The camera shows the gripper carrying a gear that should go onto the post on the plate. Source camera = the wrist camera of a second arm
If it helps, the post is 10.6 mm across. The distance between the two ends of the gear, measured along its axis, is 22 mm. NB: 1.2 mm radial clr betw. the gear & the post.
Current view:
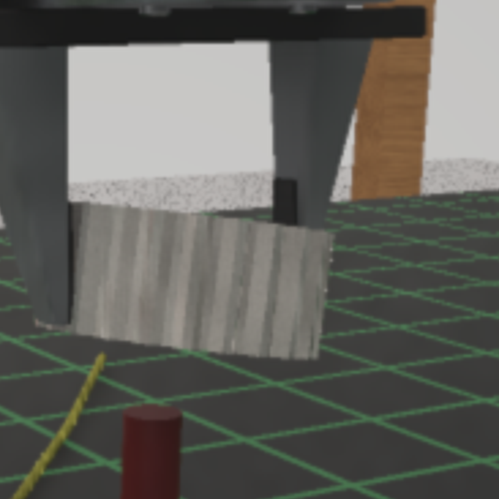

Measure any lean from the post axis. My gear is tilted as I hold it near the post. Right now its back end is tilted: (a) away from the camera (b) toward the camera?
a
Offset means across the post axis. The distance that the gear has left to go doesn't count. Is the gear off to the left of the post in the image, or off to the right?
It's off to the right.
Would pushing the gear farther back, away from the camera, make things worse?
Yes
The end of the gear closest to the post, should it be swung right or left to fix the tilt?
It should be swung right.
